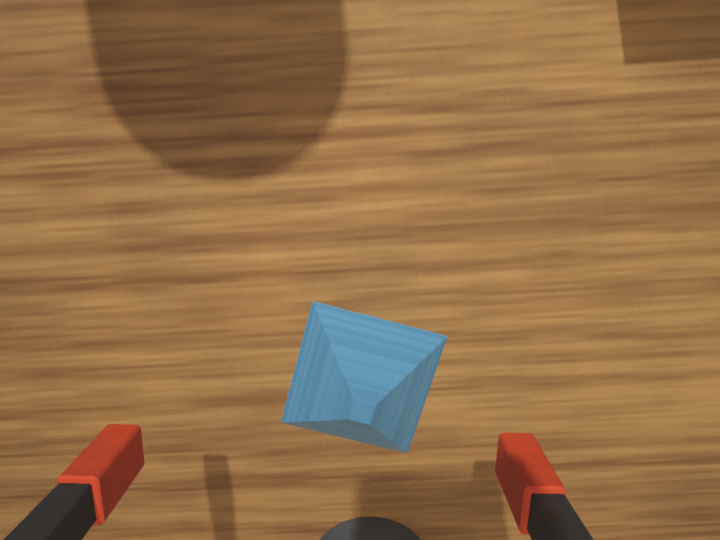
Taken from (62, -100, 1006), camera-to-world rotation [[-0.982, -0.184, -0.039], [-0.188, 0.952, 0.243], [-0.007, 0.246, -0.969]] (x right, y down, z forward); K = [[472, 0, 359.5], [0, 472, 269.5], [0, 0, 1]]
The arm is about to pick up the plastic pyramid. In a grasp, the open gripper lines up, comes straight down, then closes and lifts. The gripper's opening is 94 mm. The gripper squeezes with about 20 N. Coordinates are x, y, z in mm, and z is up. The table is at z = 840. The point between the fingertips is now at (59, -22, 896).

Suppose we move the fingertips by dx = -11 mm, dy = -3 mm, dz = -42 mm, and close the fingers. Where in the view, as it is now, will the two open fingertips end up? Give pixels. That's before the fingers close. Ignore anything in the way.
(229, 371) and (496, 377)

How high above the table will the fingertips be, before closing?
14 mm

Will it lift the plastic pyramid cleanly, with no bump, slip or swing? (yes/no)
no

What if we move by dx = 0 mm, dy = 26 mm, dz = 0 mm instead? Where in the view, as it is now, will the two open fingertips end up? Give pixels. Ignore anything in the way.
(136, 524) and (472, 532)

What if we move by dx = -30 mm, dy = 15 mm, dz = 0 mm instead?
(246, 510) and (586, 517)
